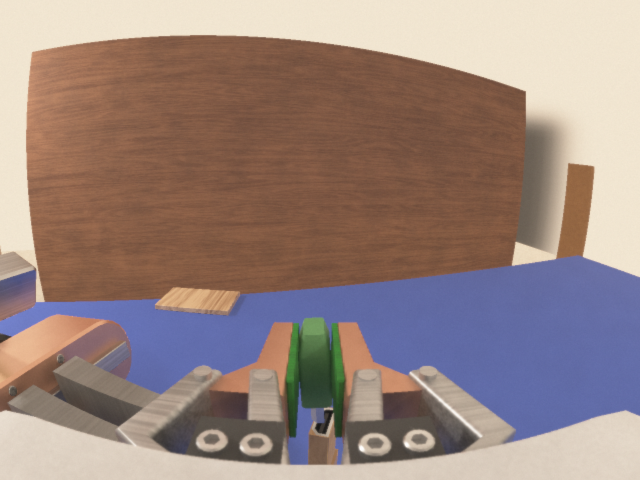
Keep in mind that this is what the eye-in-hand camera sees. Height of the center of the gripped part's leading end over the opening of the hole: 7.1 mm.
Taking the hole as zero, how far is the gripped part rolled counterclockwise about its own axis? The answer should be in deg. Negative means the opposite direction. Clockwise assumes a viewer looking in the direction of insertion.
+14

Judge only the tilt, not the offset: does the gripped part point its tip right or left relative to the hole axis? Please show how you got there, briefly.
Tip at [317, 410]
30 mm back along its center line: [314, 341]
If it were straight, that would be at [320, 342]
The difference has a component of 5.7 px left
At about 3.08 px/mm, that's 5.7 / 3.08 = 1.9 mm
Its upper end leans asin(1.9 / 30) = 4° that way, so its tip points right
Answer: right

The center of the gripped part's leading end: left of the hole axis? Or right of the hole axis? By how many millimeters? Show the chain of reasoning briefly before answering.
Tip at [317, 410], hole at [324, 421]
Gap along the axis ≈ 7.1 mm
Pushed straight in, it lands at [317, 424]
Its miss has a component of 6.5 px left
Scale that way ≈ 2.65 px/mm
Offset = 6.5 / 2.65 = 2.5 mm
Answer: left, 2.5 mm

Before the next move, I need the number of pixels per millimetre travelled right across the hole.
2.6

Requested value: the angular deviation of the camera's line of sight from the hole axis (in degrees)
46°

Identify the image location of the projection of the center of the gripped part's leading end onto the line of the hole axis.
[324, 407]
